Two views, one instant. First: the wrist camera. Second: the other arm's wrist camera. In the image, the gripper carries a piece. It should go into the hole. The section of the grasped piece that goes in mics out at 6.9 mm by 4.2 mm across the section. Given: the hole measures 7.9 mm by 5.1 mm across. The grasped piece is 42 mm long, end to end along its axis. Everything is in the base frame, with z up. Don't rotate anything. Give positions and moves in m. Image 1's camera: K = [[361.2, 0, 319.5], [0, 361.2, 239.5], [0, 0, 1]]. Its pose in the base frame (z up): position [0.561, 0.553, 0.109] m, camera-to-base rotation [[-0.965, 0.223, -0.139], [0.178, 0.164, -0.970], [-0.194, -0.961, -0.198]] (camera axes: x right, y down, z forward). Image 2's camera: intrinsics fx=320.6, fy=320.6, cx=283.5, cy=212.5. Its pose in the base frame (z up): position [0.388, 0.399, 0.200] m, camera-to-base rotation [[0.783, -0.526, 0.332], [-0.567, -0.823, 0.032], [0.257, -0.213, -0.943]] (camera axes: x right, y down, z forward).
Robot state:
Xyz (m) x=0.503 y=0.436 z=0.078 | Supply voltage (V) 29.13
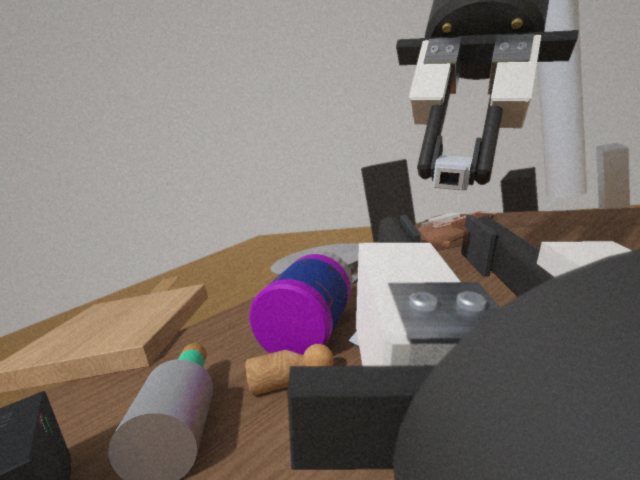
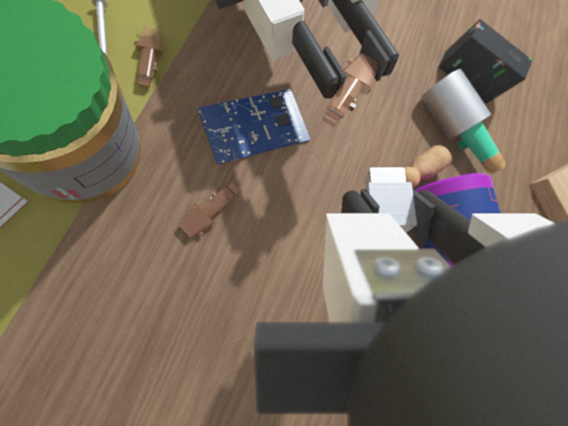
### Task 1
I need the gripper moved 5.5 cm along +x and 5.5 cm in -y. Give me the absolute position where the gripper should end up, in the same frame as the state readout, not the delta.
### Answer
x=0.558 y=0.381 z=0.078
